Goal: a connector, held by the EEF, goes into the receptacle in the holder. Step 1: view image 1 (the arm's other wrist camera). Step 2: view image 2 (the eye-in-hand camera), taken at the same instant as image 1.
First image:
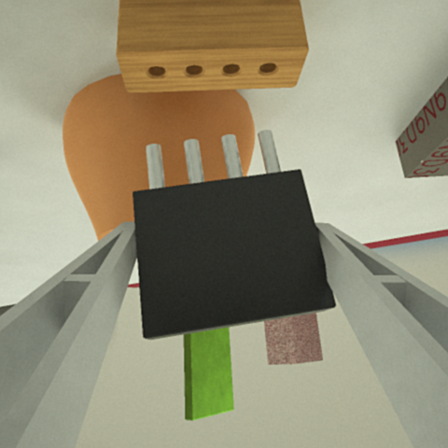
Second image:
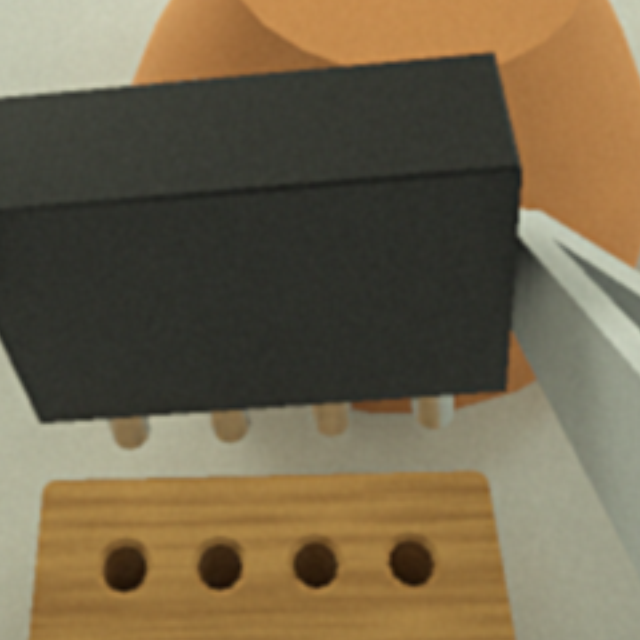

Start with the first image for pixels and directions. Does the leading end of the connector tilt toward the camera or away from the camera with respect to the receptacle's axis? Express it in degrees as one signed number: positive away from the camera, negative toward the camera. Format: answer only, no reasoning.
0
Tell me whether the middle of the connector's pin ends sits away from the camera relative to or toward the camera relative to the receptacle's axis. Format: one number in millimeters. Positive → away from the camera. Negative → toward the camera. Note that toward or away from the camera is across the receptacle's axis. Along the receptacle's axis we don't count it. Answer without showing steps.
6
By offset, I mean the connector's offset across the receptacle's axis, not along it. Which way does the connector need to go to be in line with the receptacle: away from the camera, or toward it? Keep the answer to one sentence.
It needs to go toward the camera.
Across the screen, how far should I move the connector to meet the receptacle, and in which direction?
2 mm to the right
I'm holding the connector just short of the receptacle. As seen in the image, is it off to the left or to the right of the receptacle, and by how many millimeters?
To the left, 2 mm
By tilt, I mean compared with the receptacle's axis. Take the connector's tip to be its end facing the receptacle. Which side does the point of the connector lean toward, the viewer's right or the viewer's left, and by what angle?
The viewer's left, 6°
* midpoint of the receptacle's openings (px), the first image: (212, 71)
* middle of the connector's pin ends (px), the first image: (209, 140)
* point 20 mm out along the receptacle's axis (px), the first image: (218, 156)
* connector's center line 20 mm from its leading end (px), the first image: (224, 232)
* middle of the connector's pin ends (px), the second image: (280, 420)
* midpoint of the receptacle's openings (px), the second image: (267, 564)
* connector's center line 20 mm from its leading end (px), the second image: (254, 283)
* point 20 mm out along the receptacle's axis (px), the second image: (268, 455)
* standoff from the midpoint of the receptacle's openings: 14 mm
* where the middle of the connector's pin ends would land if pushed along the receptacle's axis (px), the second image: (279, 494)
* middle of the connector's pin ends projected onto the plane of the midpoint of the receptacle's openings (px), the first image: (206, 86)
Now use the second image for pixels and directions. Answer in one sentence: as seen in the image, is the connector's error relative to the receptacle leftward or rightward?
Its error is rightward.
